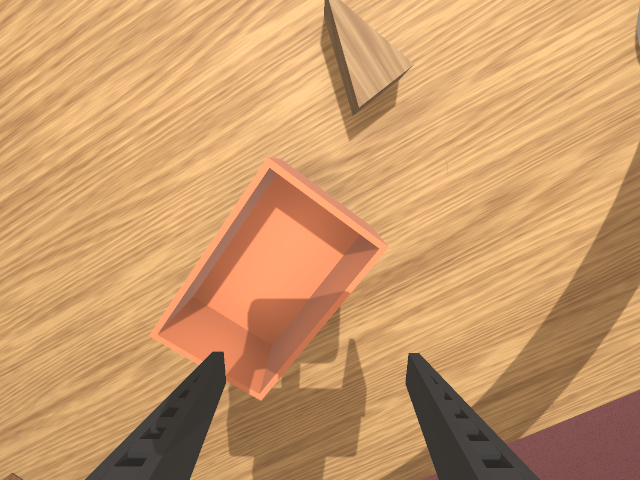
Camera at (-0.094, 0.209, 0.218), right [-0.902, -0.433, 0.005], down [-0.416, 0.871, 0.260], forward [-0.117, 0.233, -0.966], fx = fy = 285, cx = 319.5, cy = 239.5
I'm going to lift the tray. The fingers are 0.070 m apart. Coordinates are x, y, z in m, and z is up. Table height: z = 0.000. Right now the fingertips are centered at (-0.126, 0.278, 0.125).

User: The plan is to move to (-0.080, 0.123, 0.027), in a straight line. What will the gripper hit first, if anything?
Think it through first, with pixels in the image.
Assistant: Path of the gripper's tip: (316, 367) to (362, 11)
Height above the table: 0.125 m to 0.027 m
Nothing is in the way.
Answer: Nothing

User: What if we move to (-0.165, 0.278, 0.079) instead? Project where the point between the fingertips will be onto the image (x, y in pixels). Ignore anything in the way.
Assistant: (380, 336)

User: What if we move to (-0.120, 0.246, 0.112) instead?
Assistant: (337, 279)
